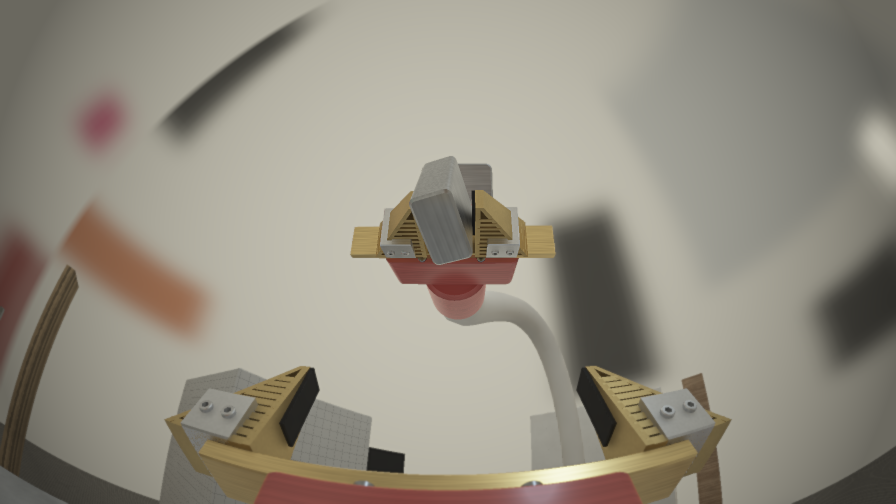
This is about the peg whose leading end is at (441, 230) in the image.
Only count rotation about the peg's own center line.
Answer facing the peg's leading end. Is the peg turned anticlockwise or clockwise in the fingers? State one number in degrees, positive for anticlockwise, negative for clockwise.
16
